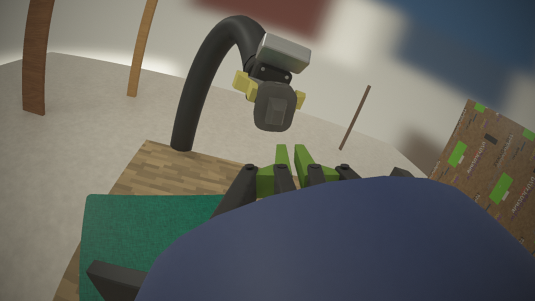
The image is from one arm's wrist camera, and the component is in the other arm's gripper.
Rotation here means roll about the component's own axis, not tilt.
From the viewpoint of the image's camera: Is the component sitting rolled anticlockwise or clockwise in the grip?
Anticlockwise

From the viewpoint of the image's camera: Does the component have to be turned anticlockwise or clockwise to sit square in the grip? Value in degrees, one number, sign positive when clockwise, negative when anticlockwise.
+11

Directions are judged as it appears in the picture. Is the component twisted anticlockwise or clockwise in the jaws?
Anticlockwise

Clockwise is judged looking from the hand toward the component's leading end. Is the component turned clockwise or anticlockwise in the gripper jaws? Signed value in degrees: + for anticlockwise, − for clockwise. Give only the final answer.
-11
